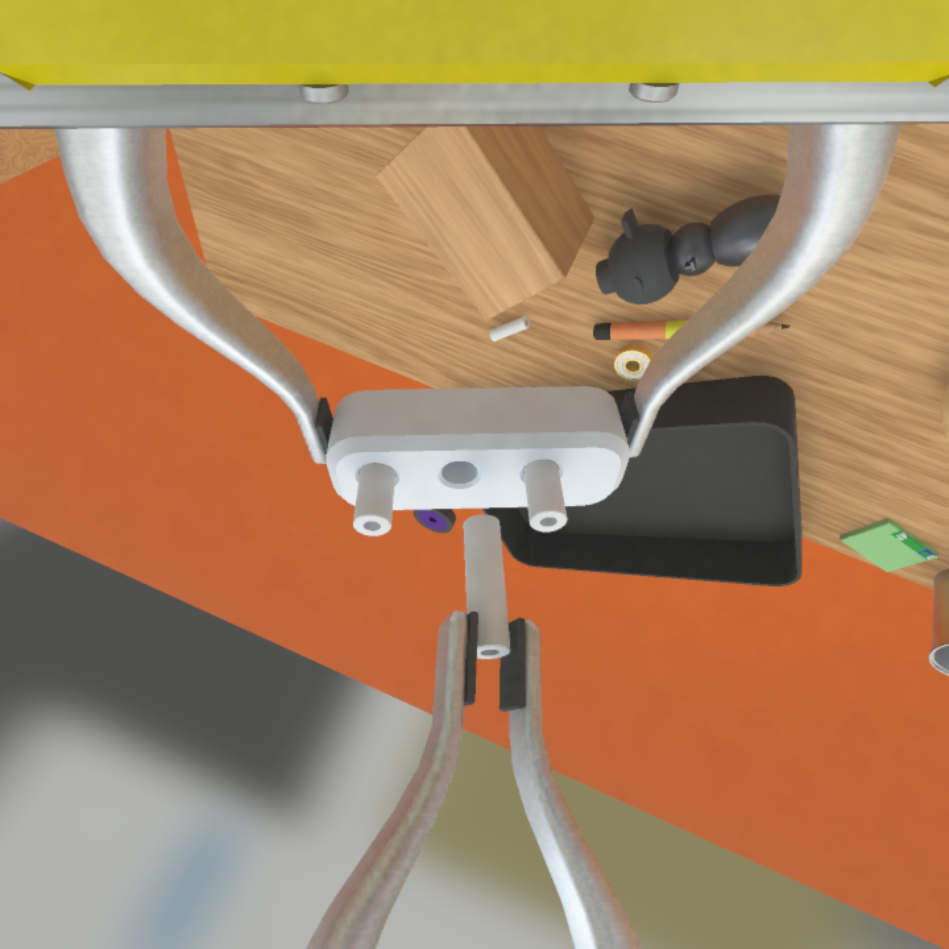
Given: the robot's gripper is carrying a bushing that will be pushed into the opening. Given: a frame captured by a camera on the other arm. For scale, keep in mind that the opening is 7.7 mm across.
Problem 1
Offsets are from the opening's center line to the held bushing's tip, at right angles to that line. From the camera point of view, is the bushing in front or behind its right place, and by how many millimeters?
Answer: Behind, 3.7 mm
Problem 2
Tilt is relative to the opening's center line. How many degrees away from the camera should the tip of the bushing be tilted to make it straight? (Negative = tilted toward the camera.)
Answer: 4°
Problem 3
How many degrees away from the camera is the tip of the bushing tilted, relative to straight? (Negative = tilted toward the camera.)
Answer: -4°
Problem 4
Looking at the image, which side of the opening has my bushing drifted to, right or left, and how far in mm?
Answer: Right, 4.2 mm
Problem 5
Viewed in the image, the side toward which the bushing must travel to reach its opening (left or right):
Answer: Left
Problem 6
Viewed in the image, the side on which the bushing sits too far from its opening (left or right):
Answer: Right
